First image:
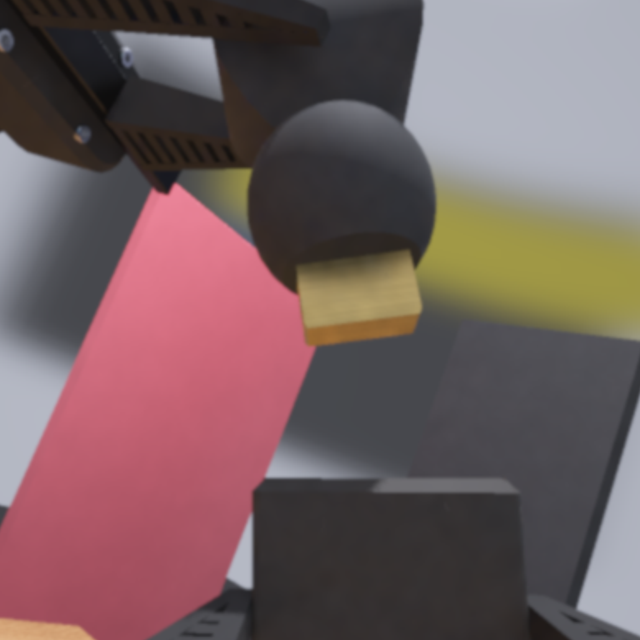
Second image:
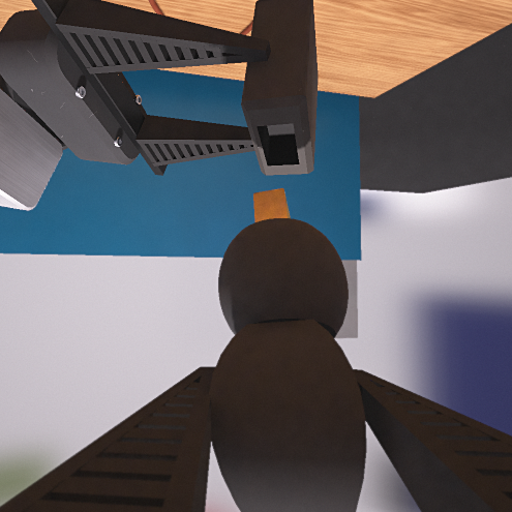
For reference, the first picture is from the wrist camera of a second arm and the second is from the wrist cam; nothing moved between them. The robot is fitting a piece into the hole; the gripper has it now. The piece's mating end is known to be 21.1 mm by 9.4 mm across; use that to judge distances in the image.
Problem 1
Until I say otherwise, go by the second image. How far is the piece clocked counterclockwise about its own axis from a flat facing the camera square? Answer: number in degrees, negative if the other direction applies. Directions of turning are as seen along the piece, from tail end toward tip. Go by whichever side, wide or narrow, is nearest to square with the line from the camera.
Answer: 6

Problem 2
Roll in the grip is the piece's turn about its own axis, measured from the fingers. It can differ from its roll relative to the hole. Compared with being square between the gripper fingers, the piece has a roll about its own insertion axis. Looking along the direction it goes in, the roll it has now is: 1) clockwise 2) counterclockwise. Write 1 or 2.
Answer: 2

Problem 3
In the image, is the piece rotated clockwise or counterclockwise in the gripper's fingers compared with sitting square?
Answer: counterclockwise

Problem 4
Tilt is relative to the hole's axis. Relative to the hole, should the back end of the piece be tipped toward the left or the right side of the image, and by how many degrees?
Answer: Toward the left side, 8 degrees

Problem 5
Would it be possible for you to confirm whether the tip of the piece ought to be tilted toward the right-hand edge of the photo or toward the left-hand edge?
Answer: It ought to be tilted toward the right-hand edge.

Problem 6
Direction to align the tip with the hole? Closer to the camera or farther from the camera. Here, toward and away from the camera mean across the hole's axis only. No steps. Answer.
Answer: farther

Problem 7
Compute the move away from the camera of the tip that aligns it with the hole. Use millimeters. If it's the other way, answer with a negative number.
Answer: 2.8

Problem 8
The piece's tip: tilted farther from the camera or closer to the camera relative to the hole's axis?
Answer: farther
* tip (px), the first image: (361, 330)
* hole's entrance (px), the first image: (382, 478)
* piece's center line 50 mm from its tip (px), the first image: (323, 117)
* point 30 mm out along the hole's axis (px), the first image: (376, 314)
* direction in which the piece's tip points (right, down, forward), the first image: [0.10, 0.93, -0.36]
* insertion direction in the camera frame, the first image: [-0.01, 0.98, -0.18]
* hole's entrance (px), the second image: (279, 146)
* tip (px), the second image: (273, 209)
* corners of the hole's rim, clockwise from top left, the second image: (256, 126), (293, 123), (299, 164), (267, 165)
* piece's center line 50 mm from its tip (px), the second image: (288, 365)
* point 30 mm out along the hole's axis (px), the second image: (272, 221)
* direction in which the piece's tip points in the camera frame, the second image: [0.05, -0.83, 0.56]
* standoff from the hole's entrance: 27.1 mm
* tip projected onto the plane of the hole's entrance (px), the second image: (279, 141)
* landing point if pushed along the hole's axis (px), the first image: (366, 478)

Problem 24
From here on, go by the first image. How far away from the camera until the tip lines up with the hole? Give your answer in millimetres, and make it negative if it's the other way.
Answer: -0.3
